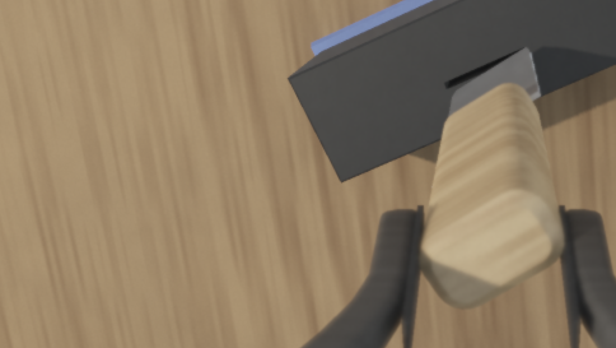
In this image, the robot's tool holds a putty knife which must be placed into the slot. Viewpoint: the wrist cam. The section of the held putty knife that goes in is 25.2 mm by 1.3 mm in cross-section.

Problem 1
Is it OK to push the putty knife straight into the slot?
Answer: Not yet. Twist the putty knife 8 deg clockwise, as seen from its back end. Shift the putty knife 2 mm to the left and 1 mm toward the bottom of the picture. Then push it straight in.
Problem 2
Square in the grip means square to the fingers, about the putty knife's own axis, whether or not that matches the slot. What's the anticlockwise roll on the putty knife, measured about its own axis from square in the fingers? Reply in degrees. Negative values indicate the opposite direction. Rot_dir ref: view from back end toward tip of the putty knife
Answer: 32
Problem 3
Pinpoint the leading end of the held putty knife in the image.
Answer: (491, 69)
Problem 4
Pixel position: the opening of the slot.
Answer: (485, 68)
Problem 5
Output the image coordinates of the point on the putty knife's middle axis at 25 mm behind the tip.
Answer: (491, 88)
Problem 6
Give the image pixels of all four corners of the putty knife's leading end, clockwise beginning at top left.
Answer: (457, 89), (524, 47), (525, 49), (458, 91)
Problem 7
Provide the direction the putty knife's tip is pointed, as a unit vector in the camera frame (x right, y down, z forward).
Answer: [0.00, -0.37, 0.93]
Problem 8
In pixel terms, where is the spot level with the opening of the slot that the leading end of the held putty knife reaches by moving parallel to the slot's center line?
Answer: (491, 65)
